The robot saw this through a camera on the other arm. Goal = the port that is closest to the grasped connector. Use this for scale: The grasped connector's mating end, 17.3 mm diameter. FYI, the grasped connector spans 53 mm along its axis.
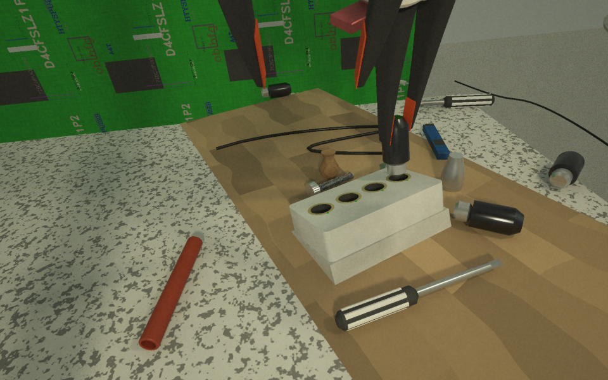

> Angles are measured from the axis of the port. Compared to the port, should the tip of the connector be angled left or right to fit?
Right.
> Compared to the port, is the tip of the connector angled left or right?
Left.
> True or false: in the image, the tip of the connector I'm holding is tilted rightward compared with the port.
False
